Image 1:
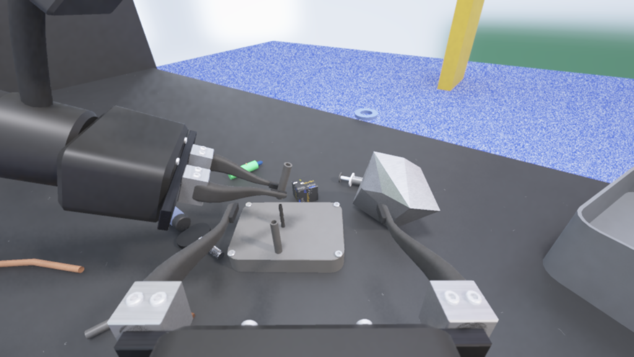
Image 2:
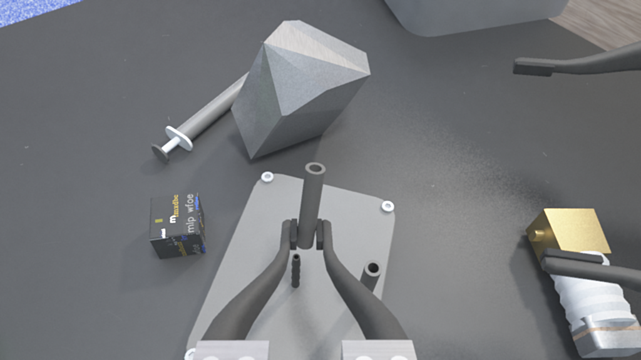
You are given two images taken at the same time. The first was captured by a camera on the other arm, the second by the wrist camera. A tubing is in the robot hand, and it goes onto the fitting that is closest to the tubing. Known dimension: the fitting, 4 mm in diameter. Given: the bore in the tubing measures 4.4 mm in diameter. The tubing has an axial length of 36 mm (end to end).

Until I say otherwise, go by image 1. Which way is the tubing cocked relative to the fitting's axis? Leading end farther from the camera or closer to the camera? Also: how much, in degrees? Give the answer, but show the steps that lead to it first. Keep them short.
Leading end at [279, 197]
30 mm back along its center line: [286, 170]
If it were straight, that would be at [275, 169]
The difference has a component of 1.2 px closer to the camera
At about 0.65 px/mm, that's 1.2 / 0.65 = 1.8 mm
Its rear end leans asin(1.8 / 30) = 3° that way, so its leading end points farther from the camera
=> Farther, 3°

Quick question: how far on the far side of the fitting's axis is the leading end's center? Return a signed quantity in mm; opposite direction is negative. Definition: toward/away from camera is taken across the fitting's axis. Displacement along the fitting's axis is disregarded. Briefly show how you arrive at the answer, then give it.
Image 1: leading end at [279, 197], fitting at [280, 204]
Image 2: leading end at [304, 243], fitting at [296, 257]
Let g be the gap along the axis, d the offset away from image 1's camera, and s the offset to the right in image 1
s ≈ 0.2 mm
In image 1 it looks 6.8 mm out along the axis: 0.76 g + 0.65 d = 6.8
In image 2 it looks 3.0 mm across the axis (right is positive): -1.0 d + 0.03 s = 3.0
Solving: g = 11.5 mm, d = -3.0 mm
=> -3.0
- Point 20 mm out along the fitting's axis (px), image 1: [277, 187]
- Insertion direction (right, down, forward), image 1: [0.03, 0.81, 0.58]
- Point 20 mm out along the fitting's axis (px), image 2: [297, 233]
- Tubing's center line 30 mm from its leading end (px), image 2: [313, 182]
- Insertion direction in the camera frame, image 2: [-0.06, 0.59, 0.81]
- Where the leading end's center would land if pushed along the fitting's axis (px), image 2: [303, 256]
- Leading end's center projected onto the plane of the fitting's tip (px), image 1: [280, 206]

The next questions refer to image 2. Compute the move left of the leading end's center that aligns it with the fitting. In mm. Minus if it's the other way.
+3.0

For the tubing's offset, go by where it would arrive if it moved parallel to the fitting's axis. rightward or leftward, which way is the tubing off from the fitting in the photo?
rightward
